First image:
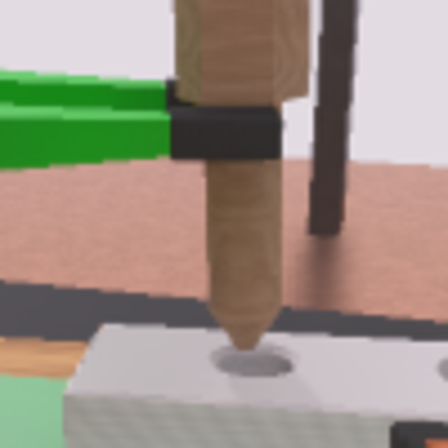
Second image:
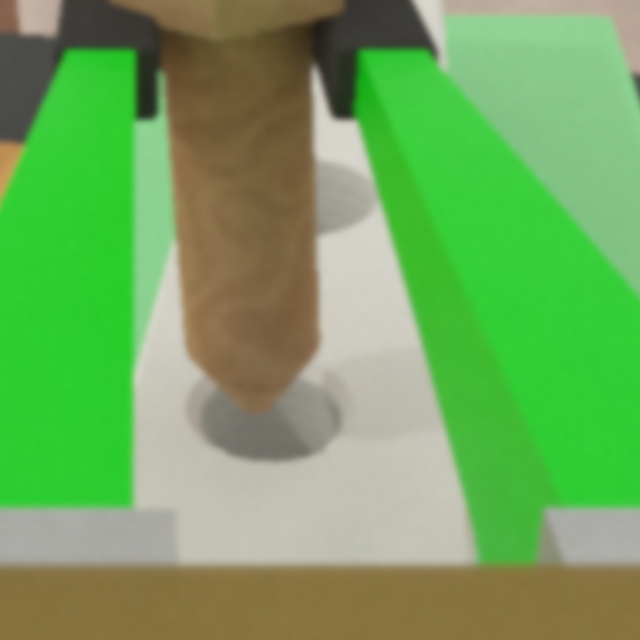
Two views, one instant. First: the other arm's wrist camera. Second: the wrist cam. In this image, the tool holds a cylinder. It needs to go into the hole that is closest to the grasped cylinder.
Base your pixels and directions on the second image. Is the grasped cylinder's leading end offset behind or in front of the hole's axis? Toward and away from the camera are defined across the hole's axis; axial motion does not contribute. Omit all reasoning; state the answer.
in front
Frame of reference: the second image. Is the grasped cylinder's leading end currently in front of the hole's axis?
yes
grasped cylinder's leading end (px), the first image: [245, 347]
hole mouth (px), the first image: [255, 359]
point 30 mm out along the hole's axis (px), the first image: [261, 217]
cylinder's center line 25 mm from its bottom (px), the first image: [244, 230]
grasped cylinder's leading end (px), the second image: [255, 403]
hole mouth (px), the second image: [269, 405]
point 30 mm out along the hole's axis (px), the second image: [262, 172]
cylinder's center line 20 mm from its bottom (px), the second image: [247, 253]
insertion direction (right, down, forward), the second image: [0.06, 0.92, 0.39]
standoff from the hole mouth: 2 mm
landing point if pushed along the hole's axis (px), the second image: [256, 417]
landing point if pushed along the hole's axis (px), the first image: [245, 356]
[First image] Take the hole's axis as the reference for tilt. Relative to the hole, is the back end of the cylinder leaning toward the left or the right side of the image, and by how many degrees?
Toward the left side, 3 degrees
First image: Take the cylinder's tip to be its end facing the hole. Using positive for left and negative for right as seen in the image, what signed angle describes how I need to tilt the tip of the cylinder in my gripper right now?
3°
